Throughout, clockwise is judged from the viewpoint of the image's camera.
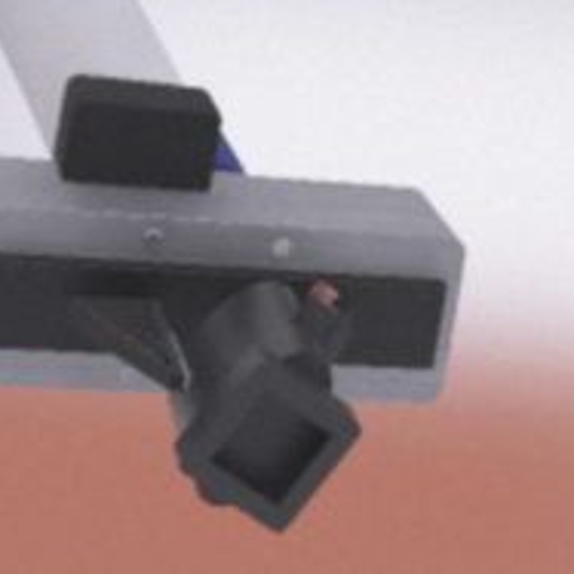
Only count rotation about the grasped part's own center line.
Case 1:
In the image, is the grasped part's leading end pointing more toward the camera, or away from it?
Toward

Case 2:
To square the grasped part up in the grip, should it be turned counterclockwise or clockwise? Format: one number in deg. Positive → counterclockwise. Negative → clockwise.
+30

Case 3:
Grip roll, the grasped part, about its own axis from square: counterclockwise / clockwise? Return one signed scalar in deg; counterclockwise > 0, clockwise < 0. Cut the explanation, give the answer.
-30
